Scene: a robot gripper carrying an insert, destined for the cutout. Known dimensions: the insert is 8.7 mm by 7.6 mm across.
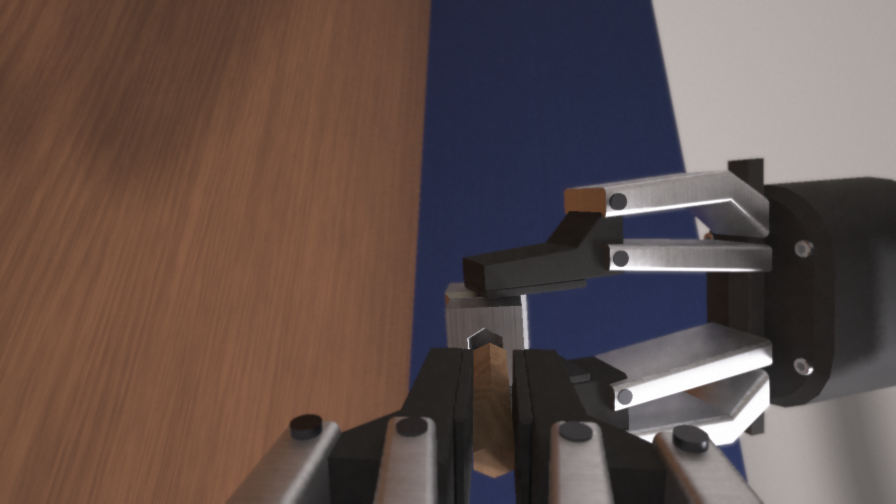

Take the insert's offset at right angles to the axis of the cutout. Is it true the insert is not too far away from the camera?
Yes
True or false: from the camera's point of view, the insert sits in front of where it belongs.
True
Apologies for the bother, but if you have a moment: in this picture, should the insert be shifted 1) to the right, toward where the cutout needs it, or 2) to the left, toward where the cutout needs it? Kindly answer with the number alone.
2
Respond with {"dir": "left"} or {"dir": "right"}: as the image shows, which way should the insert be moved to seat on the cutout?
{"dir": "left"}
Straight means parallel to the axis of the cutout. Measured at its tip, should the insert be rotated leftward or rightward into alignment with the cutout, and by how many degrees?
Rightward, 5°
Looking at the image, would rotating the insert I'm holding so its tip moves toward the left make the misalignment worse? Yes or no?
Yes
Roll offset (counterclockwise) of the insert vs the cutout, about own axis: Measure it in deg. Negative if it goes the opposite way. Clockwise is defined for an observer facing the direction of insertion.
-3
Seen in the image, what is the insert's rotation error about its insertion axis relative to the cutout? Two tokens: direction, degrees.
clockwise 3
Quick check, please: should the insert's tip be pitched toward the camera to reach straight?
No
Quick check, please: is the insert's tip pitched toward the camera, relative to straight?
Yes
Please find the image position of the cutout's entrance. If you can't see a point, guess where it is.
(485, 347)
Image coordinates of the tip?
(489, 357)
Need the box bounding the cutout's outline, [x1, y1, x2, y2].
[468, 329, 502, 364]
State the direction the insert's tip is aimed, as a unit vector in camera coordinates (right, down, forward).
[0.04, -0.47, 0.88]
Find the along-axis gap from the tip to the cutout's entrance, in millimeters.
12 mm
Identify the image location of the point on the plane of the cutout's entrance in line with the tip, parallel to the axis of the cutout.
(490, 343)
